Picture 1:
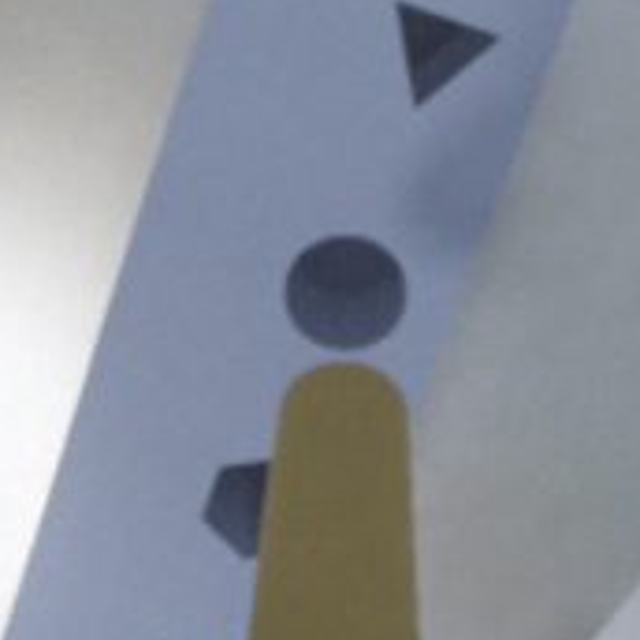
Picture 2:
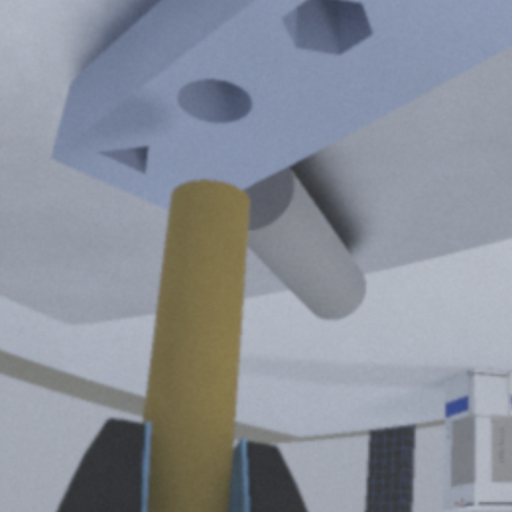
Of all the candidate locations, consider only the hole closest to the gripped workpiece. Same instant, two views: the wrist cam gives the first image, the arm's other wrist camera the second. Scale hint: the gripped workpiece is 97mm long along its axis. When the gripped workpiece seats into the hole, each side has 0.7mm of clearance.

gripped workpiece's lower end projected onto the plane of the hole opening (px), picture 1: [344, 333]
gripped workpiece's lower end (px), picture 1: [343, 418]
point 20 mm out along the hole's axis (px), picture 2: [204, 181]
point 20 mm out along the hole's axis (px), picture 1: [344, 351]
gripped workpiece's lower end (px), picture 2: [210, 200]
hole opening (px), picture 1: [345, 293]
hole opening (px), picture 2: [214, 102]
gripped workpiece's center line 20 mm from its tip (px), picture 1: [339, 508]
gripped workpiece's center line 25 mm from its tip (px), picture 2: [198, 320]
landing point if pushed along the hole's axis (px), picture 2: [223, 88]

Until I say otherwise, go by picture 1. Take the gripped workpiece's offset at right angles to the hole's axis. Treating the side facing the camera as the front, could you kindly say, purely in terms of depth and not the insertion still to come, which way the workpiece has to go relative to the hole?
Toward the front

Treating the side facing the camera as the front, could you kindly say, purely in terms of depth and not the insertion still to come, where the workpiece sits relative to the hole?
Behind it
